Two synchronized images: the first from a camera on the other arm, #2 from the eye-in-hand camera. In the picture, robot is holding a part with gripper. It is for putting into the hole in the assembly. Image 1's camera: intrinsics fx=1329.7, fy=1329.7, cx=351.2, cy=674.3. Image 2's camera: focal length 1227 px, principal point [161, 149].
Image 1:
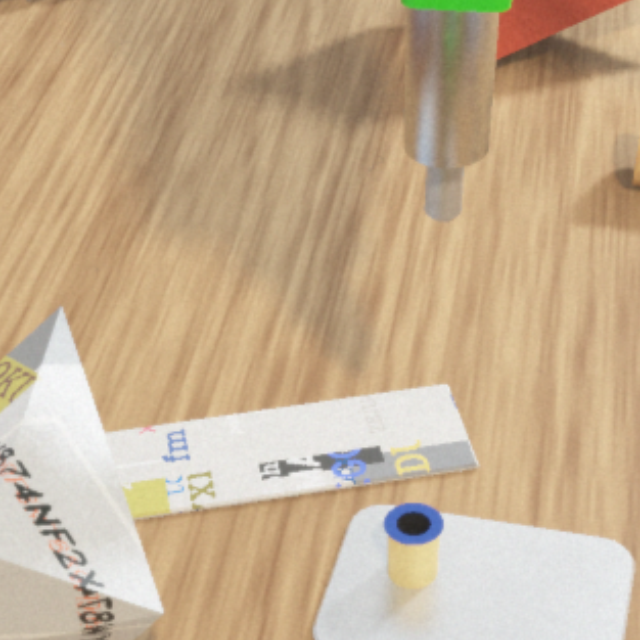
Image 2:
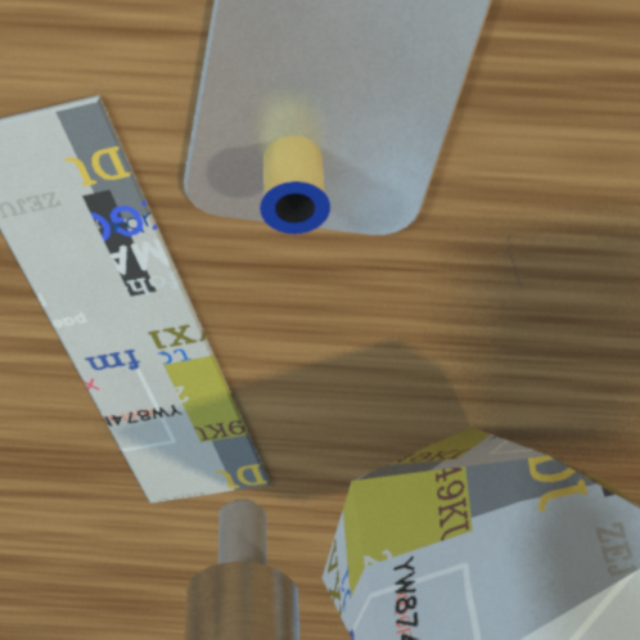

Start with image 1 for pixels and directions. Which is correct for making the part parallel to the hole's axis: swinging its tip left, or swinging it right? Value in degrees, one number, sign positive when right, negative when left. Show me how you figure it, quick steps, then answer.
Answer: Tip at [442, 215]
20 mm back along its center line: [449, 84]
If it were straight, that would be at [447, 84]
The difference has a component of 1.7 px right
At about 7.27 px/mm, that's 1.7 / 7.27 = 0.2 mm
Its back end leans asin(0.2 / 20) = 1° that way, so its tip points left
So: 1

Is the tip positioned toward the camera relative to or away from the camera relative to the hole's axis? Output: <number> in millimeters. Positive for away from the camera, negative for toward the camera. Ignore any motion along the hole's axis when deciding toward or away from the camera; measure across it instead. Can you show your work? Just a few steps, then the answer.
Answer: Image 1: tip at [442, 215], hole at [413, 523]
Image 2: tip at [242, 509], hole at [295, 208]
Let g be the gap along the axis, d the offset away from image 1's camera, and s the offset to the right in image 1
s ≈ 3.3 mm
In image 1 it looks 45.9 mm out along the axis: 0.72 g + 0.7 d - 0.01 s = 45.9
In image 2 it looks -7.8 mm across the axis (right is positive): -1.0 d + 0.04 s = -7.8
Solving: g = 56.1 mm, d = 7.9 mm
So: 7.9
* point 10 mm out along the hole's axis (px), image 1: [414, 482]
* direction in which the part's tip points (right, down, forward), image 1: [0.01, 0.63, 0.77]
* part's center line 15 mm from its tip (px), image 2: [241, 627]
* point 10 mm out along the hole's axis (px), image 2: [297, 253]
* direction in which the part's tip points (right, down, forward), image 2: [0.06, -0.62, 0.78]
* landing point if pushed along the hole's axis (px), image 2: [243, 192]
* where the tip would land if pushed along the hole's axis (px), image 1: [432, 493]
